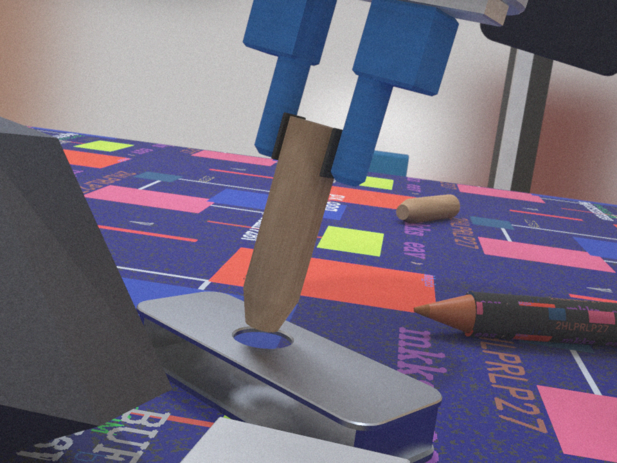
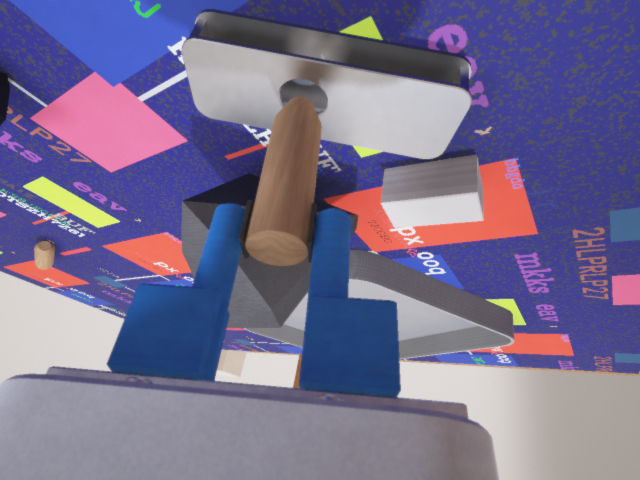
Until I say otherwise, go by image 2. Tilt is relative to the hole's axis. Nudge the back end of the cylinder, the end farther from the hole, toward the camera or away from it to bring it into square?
Away from it

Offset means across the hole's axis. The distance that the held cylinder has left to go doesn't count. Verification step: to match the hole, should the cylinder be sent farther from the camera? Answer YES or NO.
NO

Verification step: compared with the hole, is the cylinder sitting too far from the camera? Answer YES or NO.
YES

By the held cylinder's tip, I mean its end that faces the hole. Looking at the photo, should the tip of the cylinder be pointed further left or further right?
It should be pointed further right.

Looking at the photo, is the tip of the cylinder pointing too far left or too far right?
It's pointing too far left.

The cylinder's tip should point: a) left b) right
b
